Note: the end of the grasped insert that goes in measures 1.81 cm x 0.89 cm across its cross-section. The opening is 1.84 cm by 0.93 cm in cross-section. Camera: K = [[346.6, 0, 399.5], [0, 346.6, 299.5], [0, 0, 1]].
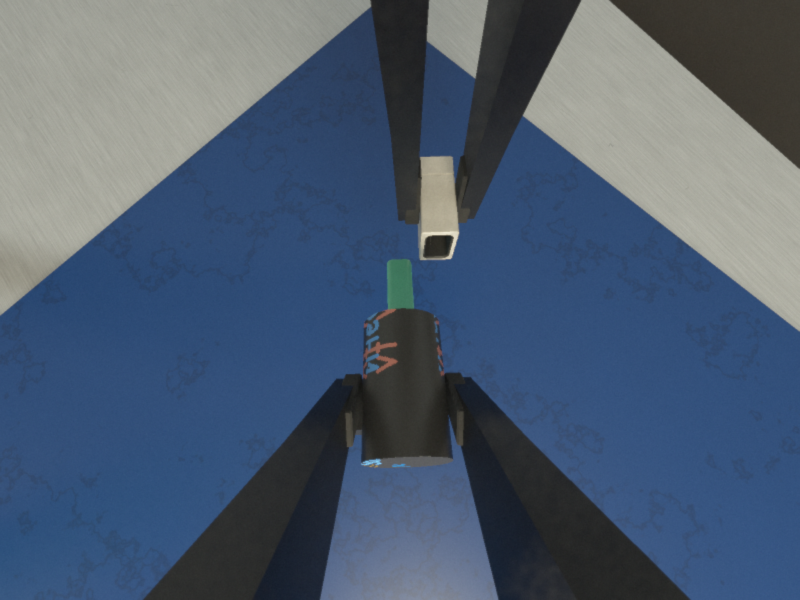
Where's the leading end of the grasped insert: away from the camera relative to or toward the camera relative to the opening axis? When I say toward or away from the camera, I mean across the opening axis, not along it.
Away
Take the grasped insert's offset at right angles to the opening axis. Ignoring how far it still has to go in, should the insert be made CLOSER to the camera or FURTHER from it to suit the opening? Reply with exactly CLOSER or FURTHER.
CLOSER
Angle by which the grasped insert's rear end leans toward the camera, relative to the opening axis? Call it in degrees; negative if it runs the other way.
12
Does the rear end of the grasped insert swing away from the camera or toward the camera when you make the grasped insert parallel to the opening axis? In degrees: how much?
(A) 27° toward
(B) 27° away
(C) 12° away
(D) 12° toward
C
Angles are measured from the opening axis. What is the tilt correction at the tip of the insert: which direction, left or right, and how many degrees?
Right, 2°
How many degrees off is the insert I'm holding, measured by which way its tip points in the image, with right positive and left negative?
-2°
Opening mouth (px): (437, 247)
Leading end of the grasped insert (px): (399, 272)
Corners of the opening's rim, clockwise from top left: (427, 236), (452, 235), (446, 257), (424, 258)
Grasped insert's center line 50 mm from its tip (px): (404, 403)
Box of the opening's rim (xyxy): [424, 235, 452, 258]
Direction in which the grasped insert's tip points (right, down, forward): [-0.04, -0.86, 0.51]
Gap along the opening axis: 9.1 mm
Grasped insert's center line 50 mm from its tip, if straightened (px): (402, 408)
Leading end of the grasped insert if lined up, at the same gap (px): (439, 269)
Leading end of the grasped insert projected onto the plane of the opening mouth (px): (398, 251)
